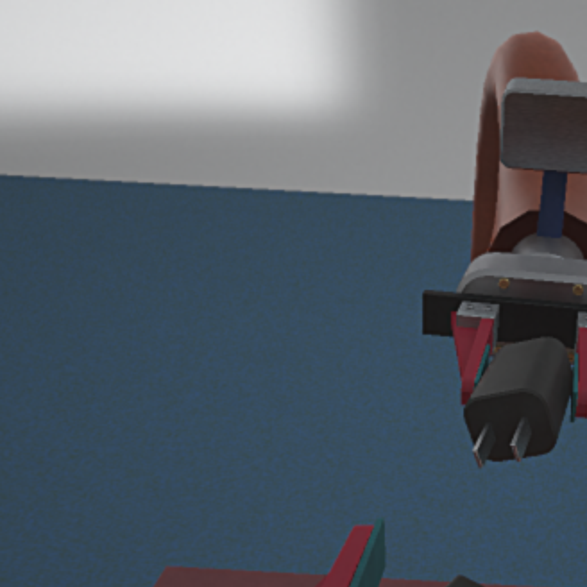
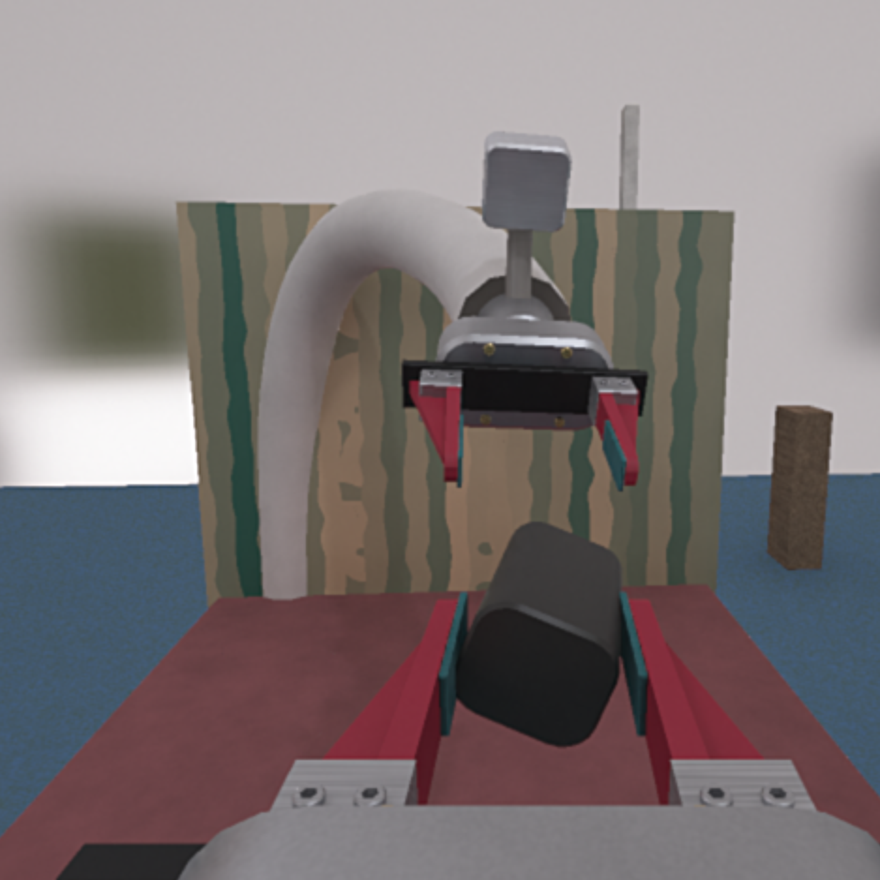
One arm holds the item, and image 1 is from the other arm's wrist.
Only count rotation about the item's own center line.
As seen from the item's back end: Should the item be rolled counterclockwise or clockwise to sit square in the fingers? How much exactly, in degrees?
21° counterclockwise

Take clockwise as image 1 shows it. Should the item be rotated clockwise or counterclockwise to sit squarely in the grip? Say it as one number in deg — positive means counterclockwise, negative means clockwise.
-21

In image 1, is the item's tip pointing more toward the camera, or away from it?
toward
